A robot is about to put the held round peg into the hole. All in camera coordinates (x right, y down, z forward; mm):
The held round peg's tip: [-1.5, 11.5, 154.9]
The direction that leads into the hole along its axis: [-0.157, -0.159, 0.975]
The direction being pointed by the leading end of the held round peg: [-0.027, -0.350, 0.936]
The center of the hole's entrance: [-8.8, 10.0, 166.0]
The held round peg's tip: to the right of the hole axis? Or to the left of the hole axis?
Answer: Right
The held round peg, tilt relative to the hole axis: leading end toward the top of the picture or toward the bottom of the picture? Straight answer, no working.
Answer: Up
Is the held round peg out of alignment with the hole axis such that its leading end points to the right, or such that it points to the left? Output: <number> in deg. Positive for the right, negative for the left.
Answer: 7
